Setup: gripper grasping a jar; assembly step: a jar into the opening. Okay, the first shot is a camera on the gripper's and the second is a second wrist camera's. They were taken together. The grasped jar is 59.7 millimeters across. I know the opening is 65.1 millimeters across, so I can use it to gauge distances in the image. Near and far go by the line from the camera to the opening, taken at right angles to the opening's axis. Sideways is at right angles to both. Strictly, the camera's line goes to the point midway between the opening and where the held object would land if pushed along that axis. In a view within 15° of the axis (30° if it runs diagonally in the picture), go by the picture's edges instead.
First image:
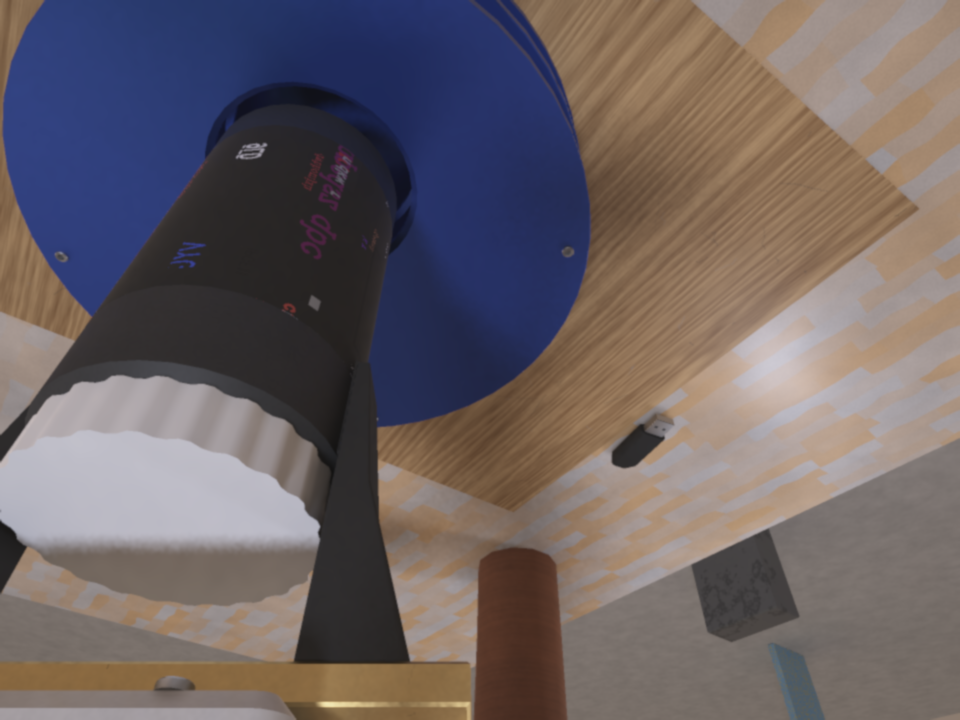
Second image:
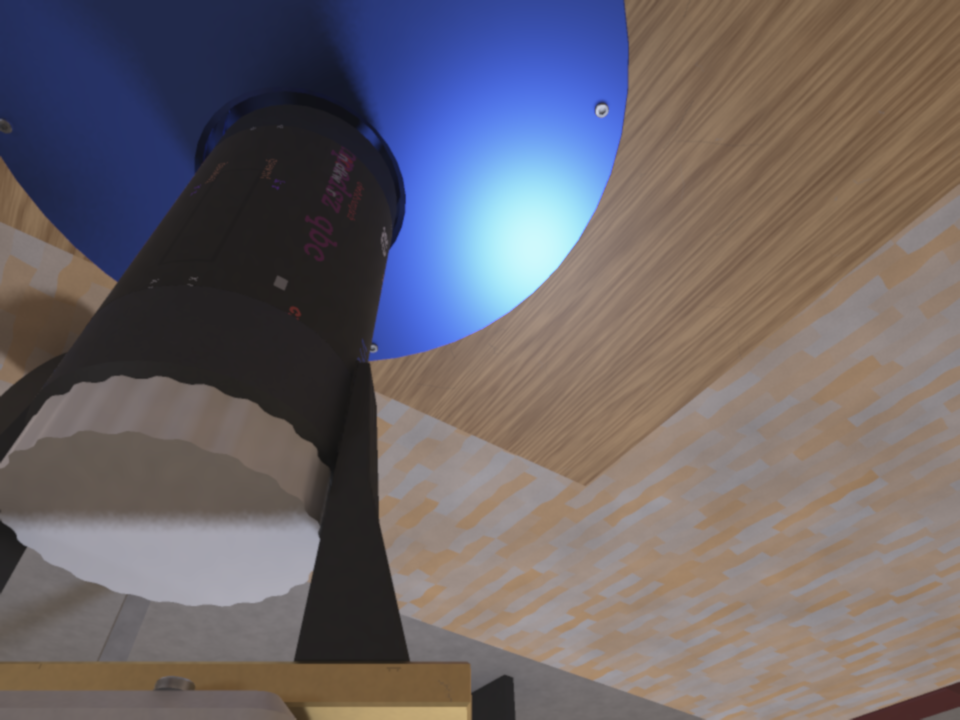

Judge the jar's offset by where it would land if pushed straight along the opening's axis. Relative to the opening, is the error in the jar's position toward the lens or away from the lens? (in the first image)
Away from the lens
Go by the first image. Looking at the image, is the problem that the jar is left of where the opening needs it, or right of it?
It's left of it.
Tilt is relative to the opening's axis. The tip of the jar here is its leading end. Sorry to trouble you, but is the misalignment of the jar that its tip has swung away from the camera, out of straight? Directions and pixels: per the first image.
Yes
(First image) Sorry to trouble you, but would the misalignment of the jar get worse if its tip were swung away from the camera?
Yes
